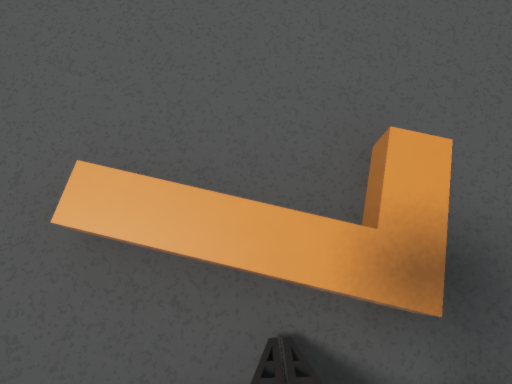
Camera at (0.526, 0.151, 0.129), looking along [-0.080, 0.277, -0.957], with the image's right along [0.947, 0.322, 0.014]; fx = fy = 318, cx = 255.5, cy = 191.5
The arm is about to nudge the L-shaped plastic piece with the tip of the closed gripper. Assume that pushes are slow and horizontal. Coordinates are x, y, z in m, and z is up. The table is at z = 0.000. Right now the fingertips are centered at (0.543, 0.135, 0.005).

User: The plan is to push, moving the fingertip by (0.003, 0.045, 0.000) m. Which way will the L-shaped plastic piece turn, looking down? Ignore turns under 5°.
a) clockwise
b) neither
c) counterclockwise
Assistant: c

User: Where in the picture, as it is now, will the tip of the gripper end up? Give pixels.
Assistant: (322, 232)

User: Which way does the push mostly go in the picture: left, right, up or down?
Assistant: up

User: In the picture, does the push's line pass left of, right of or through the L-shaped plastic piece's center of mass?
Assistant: Right of it

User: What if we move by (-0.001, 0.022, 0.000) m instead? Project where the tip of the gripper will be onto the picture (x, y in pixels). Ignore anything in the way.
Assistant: (295, 284)

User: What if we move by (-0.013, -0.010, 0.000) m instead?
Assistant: (234, 365)

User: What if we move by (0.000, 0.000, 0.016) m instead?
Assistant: (284, 356)
